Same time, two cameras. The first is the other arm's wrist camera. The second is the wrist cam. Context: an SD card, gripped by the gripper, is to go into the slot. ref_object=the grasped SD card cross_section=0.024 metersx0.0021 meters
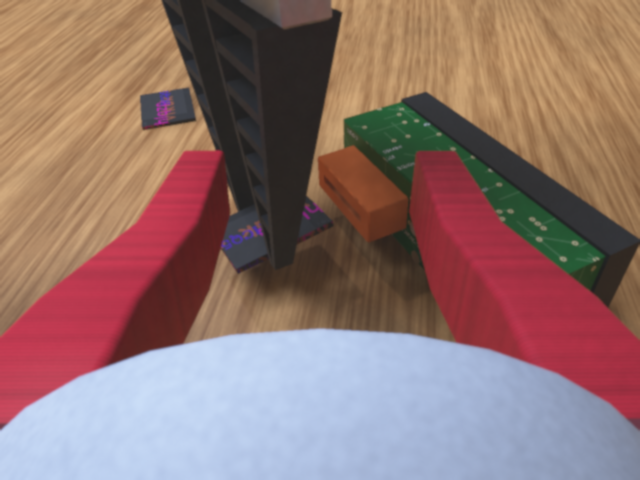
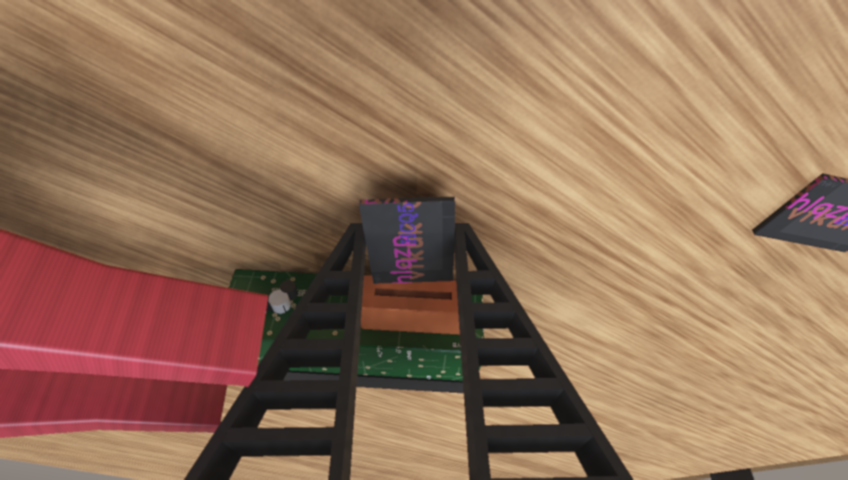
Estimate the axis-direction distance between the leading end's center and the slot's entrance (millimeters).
9.6 mm

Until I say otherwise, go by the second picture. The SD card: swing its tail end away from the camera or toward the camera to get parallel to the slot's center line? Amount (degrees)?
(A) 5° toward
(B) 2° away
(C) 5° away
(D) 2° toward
A

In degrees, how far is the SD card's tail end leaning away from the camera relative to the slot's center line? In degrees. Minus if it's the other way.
5

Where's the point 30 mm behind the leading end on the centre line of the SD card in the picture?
(407, 206)

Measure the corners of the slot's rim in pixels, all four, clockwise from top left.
(375, 287), (451, 292), (451, 299), (374, 295)

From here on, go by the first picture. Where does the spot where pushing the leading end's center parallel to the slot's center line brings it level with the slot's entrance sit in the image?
(341, 195)

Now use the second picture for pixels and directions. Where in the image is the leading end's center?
(413, 280)

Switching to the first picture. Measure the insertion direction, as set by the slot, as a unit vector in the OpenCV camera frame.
[0.89, -0.33, 0.32]

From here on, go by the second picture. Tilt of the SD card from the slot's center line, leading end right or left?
right

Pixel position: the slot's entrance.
(413, 293)

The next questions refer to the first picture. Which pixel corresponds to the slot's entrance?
(341, 197)

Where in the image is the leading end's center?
(314, 204)

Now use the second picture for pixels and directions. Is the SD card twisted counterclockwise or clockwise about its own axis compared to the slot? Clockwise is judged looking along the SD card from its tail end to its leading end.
counterclockwise

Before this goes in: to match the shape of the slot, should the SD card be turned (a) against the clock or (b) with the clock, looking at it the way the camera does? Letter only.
b

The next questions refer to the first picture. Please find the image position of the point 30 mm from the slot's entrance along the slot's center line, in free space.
(254, 228)

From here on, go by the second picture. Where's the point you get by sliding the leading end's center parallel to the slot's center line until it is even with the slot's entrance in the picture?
(413, 296)

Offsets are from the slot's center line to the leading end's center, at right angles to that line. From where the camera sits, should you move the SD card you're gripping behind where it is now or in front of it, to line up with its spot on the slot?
Behind

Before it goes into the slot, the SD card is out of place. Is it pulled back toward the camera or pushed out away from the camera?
Pulled back

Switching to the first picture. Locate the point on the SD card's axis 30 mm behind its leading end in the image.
(227, 246)

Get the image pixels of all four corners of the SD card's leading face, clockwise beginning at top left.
(296, 184), (333, 220), (334, 226), (297, 189)

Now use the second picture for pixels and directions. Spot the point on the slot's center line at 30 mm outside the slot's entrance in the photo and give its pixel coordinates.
(413, 234)
